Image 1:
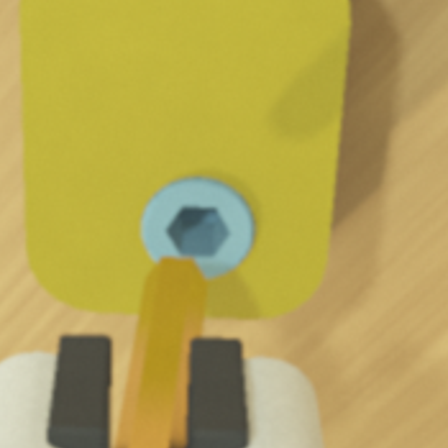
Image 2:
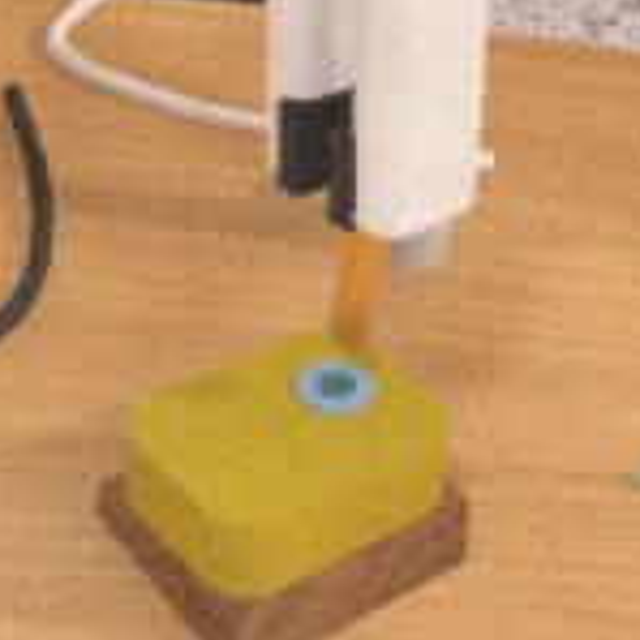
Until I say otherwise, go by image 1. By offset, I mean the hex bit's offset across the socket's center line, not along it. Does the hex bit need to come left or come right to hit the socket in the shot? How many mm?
Right, 2.3 mm

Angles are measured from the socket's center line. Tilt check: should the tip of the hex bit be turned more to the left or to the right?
left

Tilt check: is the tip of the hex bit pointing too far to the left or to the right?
right

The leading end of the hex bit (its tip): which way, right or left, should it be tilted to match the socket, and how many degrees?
Left, 2°

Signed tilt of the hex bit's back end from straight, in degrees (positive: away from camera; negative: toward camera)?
+2°
